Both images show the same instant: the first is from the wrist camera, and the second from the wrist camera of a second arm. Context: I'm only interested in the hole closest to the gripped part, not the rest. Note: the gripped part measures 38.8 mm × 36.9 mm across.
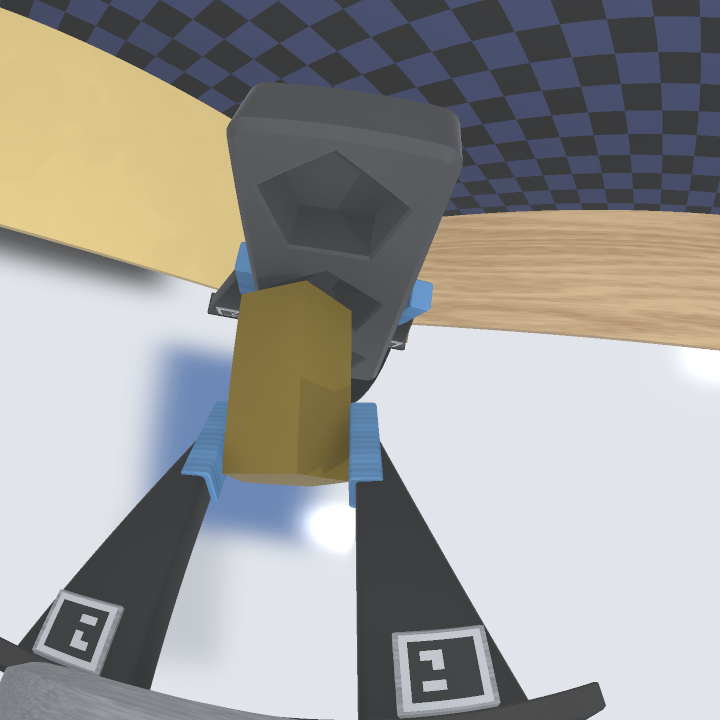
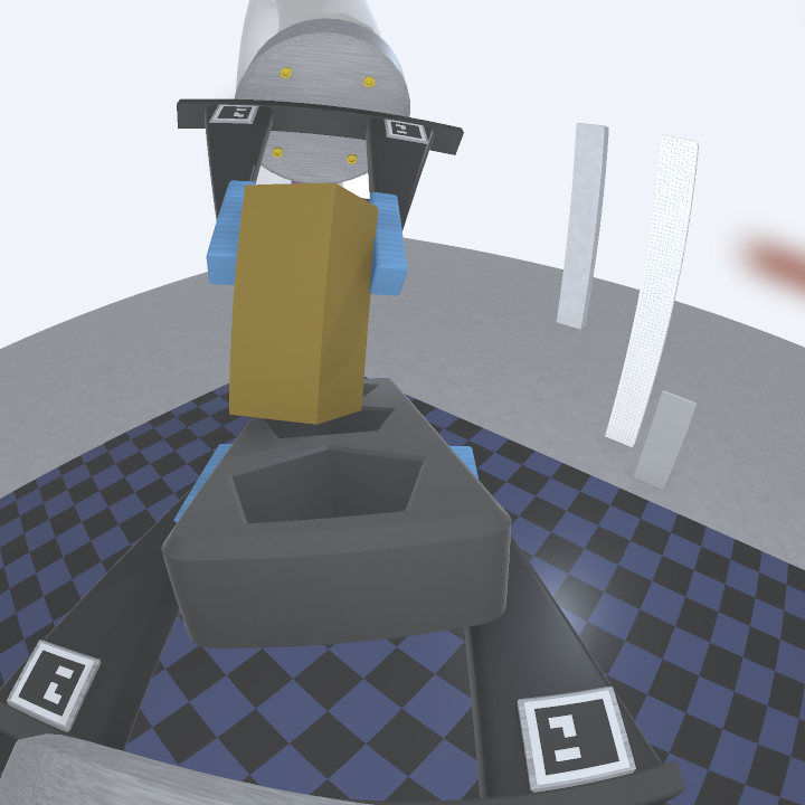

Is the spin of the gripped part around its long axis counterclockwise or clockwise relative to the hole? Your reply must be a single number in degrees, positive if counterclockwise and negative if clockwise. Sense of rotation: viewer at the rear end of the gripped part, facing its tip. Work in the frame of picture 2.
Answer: -13
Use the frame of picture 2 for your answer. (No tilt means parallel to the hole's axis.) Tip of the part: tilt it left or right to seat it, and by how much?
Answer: Right by 8°
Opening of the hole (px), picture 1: (324, 305)
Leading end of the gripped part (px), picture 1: (294, 311)
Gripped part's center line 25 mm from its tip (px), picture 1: (289, 377)
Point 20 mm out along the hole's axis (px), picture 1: (314, 355)
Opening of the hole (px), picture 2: (328, 418)
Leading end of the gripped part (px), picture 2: (291, 407)
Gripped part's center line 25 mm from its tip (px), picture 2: (296, 319)
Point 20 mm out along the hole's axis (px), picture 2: (322, 349)
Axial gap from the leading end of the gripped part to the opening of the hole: 4.2 mm
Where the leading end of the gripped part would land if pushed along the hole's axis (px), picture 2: (293, 421)
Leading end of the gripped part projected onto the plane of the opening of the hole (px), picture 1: (296, 301)
